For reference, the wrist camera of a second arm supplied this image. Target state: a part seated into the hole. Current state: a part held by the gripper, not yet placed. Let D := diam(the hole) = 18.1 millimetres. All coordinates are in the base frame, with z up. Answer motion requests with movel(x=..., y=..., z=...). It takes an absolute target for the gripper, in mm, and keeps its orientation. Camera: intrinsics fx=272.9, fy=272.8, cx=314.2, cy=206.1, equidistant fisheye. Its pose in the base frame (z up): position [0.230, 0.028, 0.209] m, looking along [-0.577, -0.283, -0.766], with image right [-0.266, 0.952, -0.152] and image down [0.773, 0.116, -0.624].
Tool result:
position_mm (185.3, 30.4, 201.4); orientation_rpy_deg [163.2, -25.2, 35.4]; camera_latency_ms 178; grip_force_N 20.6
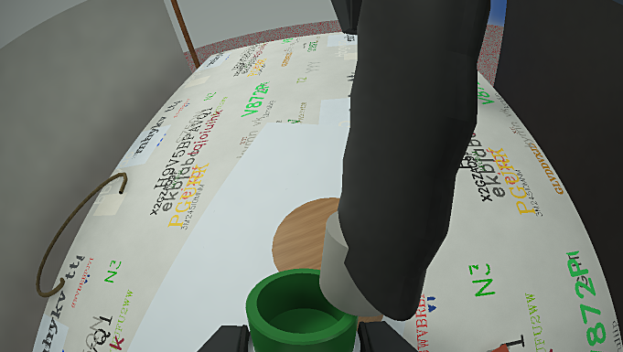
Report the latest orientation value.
[163.2, -25.2, 35.4]
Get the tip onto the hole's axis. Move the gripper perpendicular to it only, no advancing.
movel(x=190.5, y=19.9, z=204.4)
